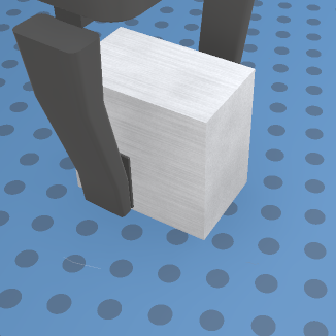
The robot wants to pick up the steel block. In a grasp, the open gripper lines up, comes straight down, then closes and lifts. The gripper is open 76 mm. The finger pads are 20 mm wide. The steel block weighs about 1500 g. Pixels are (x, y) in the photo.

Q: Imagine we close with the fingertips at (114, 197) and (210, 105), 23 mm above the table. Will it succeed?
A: Yes.
